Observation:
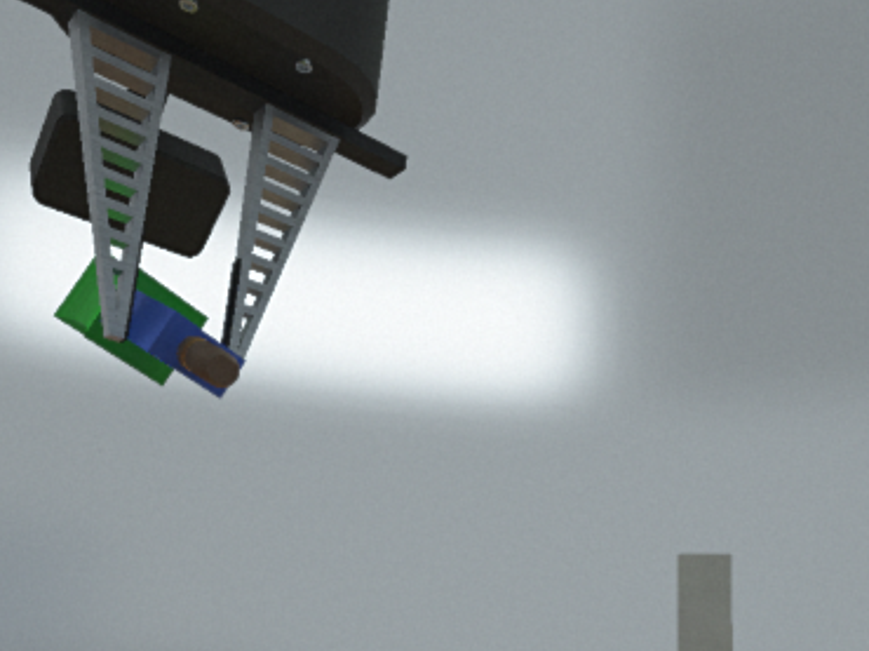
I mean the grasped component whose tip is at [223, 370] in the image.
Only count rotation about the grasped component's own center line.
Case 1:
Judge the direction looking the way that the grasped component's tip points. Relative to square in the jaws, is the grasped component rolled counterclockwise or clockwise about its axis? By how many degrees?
Counterclockwise, 18°
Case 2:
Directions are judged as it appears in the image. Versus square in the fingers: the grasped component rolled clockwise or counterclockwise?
Clockwise
